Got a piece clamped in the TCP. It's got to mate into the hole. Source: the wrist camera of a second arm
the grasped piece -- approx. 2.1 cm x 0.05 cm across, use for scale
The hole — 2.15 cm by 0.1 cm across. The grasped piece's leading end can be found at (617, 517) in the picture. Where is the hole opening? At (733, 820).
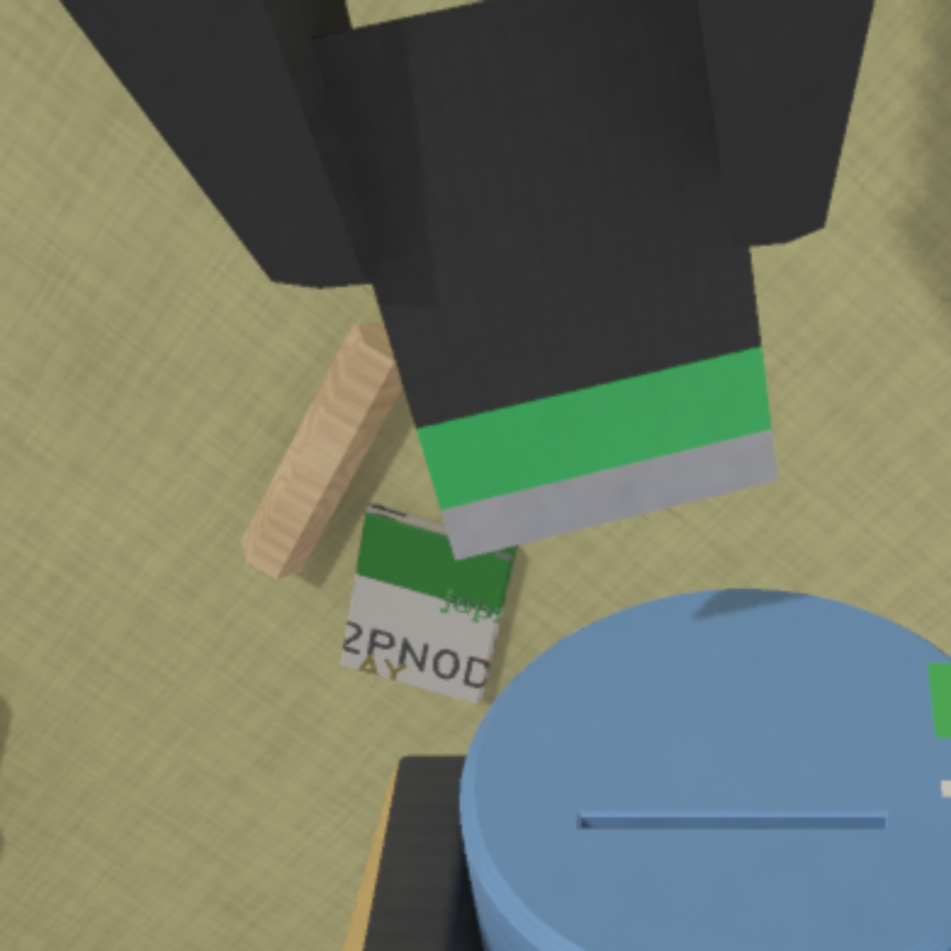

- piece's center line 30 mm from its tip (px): (521, 56)
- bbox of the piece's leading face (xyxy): [460, 476, 772, 559]
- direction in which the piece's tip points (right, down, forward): [0.11, 0.71, 0.69]
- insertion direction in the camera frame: [0.00, 0.72, 0.69]
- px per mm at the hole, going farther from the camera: 10.8
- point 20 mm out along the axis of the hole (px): (732, 608)
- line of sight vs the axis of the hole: 41°
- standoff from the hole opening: 2.26 cm
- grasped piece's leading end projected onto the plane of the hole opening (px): (634, 761)
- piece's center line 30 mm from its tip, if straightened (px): (585, 51)

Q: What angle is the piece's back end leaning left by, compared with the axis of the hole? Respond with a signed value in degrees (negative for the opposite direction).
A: 6

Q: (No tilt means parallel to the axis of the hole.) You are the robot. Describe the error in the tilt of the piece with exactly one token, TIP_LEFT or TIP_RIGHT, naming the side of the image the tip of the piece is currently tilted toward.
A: TIP_RIGHT

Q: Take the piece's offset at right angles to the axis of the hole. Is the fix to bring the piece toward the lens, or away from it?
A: Toward the lens, 6.1 mm.

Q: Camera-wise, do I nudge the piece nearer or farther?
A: nearer

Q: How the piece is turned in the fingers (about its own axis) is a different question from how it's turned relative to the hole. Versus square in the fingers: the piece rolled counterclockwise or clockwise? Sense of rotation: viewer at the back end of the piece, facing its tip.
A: counterclockwise

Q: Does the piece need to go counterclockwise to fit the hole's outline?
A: No
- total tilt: 6°
